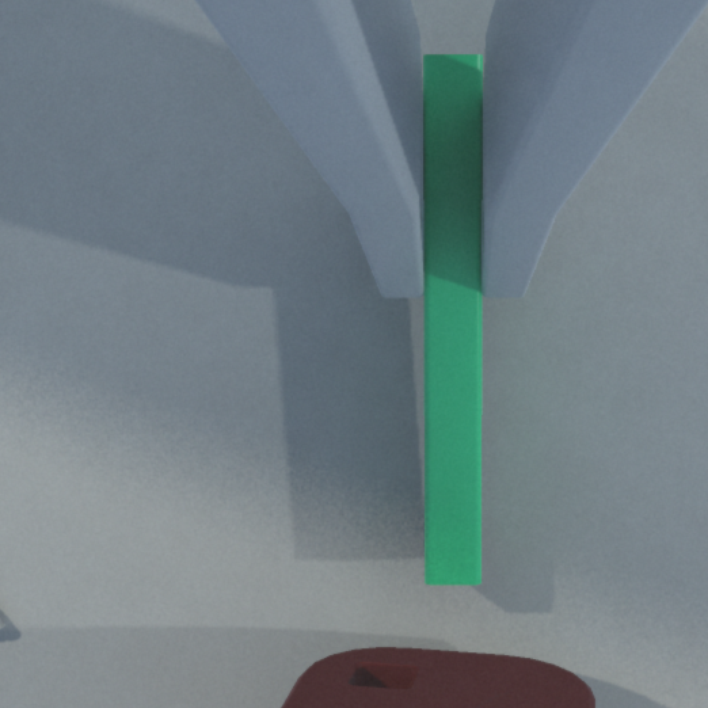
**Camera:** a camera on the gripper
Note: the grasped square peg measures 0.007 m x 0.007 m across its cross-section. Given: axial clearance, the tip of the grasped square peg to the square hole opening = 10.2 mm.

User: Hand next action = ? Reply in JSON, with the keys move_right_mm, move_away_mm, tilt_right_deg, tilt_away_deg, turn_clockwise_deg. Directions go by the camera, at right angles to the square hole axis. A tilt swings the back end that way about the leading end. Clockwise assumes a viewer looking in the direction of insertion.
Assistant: {"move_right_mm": -8.1, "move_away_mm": -8.1, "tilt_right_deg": 2, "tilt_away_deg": 2, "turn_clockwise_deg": 6}

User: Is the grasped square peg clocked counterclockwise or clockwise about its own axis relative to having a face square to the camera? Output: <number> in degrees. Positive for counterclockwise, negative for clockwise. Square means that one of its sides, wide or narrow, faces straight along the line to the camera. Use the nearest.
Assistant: 0
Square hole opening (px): (383, 675)
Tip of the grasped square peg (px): (453, 575)
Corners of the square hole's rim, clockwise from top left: (357, 661), (419, 666), (411, 689), (346, 684)
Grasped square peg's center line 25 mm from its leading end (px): (453, 380)
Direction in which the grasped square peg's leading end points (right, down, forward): [0.00, 0.99, 0.15]
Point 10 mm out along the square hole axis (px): (386, 594)
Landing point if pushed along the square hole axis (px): (449, 653)
